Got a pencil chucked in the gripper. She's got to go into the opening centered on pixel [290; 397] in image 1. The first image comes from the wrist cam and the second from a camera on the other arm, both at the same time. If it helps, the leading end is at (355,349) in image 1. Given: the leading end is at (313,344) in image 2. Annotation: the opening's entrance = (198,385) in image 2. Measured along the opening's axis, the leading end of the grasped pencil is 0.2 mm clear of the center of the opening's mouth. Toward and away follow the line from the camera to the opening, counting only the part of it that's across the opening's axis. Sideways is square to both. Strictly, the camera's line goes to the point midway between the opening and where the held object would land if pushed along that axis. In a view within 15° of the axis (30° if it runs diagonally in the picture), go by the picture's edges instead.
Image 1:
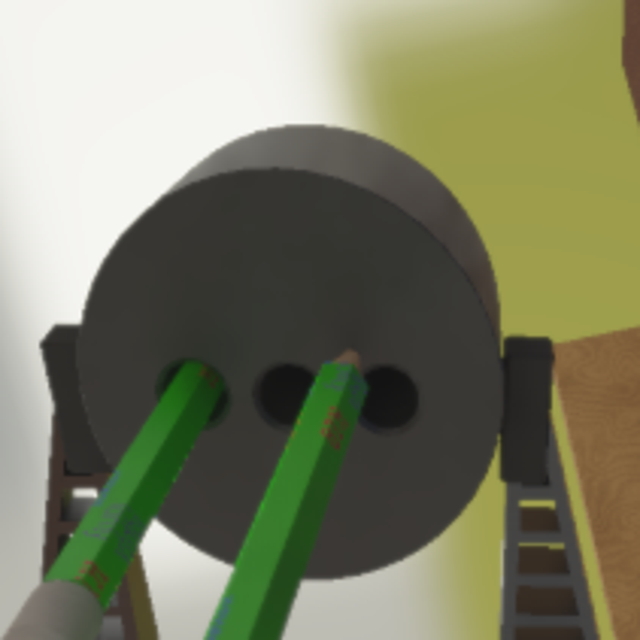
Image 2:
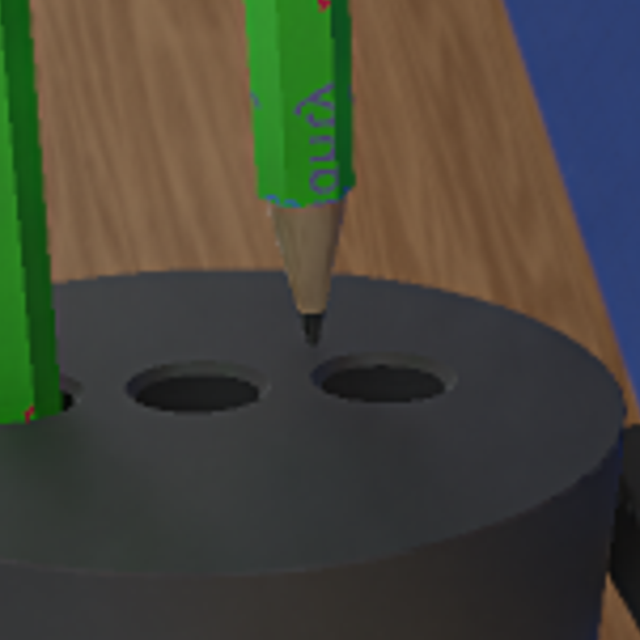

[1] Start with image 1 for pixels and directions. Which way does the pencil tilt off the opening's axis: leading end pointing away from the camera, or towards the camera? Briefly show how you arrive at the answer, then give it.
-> If it were straight, the pencil would be seen about 19° from end-on
It's seen about 24° from end-on
Its tail end leans 24 - 19 = 5° away from the camera, so its leading end points towards the camera
Final answer: towards
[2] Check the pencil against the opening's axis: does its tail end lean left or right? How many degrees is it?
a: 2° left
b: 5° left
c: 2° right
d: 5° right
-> a
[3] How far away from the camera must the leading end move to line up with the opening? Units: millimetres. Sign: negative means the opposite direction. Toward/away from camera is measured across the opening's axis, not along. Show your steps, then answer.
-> Image 1: leading end at (355,349), opening at (290,397)
Image 2: leading end at (313,344), opening at (198,385)
Let g be the gap along the axis, d the offset away from image 1's camera, and s the offset to the right in image 1
s ≈ 6.9 mm
In image 1 it looks -10.7 mm out along the axis: 0.38 g + 0.93 d - 0.05 s = -10.7
In image 2 it looks 3.2 mm out along the axis: 0.94 g - 0.33 d - 0.11 s = 3.2
Solving: g = 0.3 mm, d = -11.2 mm
Final answer: 11.2
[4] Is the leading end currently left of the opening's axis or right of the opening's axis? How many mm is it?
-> 6.9 mm right
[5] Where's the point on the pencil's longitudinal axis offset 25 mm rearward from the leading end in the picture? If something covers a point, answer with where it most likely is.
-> (326,421)
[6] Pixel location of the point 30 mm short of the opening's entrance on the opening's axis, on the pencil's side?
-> (259,476)
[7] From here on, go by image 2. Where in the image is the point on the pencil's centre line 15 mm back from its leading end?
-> (305,170)
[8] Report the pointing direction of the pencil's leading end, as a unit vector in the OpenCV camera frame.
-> [0.09, 0.82, 0.57]
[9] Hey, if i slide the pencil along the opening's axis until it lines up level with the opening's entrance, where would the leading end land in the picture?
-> (313,346)
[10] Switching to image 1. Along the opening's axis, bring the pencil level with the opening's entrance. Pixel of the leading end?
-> (355,349)
